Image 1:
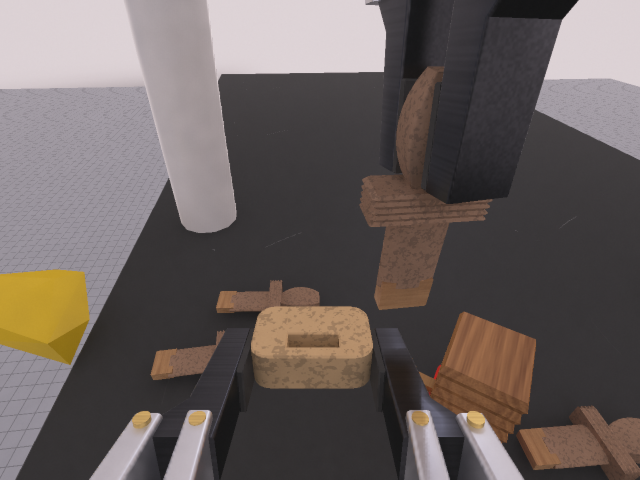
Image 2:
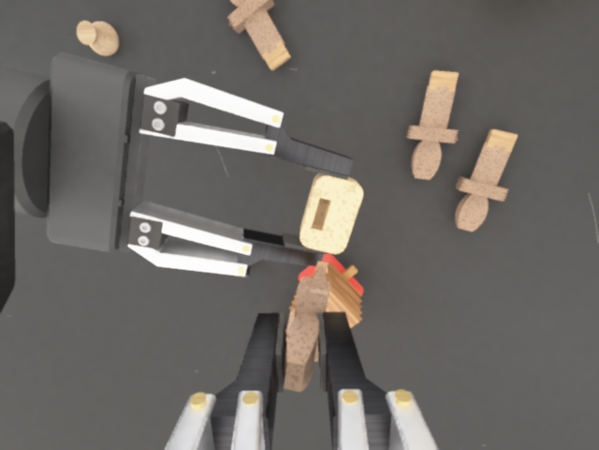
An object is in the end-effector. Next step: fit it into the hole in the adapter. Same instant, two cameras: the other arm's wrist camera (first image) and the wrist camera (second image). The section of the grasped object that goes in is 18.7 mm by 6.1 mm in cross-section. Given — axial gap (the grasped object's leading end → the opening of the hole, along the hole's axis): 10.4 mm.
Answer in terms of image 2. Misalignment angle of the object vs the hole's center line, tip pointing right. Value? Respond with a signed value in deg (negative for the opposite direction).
9

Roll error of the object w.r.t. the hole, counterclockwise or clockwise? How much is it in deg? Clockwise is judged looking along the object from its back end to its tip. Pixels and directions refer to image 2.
counterclockwise, 8°

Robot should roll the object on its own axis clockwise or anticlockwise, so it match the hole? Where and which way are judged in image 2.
clockwise

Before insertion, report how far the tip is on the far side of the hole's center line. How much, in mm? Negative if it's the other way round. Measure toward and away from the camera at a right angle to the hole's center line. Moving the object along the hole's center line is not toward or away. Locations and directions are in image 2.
34

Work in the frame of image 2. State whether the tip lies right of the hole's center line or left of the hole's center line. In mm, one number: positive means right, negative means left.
-5

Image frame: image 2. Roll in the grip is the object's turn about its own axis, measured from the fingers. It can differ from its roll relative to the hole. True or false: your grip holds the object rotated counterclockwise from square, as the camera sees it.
False

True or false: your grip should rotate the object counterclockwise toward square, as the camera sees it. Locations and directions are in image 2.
True

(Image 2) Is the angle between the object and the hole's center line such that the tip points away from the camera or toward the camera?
away

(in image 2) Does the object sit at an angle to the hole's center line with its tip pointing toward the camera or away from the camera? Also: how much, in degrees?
away, 2°

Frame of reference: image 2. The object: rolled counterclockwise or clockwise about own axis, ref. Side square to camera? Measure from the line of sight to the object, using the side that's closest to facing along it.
counterclockwise

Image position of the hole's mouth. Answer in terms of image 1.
[313, 339]

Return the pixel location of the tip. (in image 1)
[399, 302]

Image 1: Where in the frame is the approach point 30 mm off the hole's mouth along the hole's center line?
[312, 272]

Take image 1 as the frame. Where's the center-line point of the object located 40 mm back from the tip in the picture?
[420, 214]

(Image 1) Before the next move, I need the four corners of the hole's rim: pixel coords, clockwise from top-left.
[288, 333], [338, 333], [339, 346], [286, 346]

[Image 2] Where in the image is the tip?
[321, 275]

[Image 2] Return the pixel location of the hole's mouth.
[321, 214]

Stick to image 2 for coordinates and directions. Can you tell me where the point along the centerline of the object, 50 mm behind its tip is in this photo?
[308, 324]

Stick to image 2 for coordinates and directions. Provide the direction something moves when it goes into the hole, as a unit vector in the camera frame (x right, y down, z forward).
[0.01, -0.31, 0.95]

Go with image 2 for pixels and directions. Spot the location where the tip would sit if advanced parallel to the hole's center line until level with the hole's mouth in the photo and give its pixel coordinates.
[320, 268]

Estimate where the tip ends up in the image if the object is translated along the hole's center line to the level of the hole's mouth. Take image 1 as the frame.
[396, 323]

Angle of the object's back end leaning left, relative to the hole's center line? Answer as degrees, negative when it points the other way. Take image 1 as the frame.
-3

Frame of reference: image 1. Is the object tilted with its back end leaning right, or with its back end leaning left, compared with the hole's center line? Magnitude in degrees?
right, 3°

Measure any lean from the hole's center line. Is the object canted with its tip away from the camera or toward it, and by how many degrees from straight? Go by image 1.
Tip away from the camera, 9°

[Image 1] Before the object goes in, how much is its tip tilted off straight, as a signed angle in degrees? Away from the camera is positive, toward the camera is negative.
+9°
